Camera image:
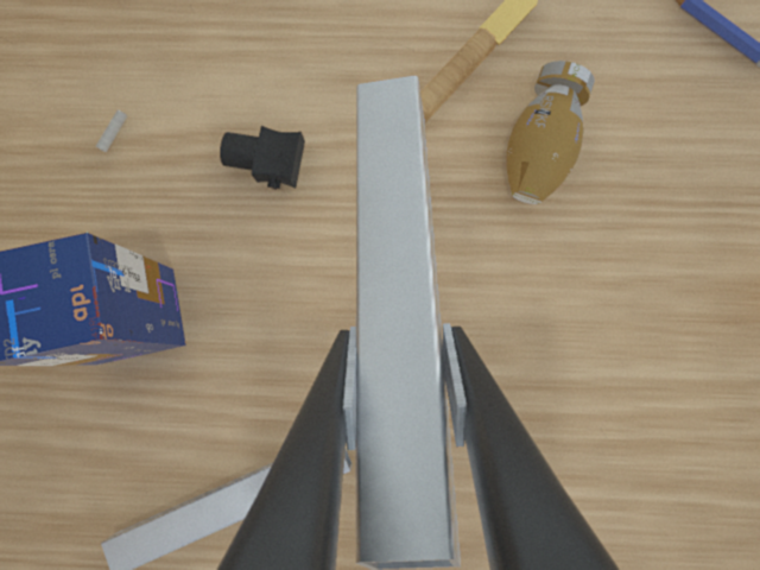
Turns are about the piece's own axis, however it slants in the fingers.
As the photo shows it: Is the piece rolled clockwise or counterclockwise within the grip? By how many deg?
8° counterclockwise

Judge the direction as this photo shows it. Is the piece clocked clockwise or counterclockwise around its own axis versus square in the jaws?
Counterclockwise

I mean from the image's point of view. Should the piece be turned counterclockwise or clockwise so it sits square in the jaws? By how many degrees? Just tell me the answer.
8° clockwise

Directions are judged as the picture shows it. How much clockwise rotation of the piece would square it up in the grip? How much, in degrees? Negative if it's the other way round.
+8
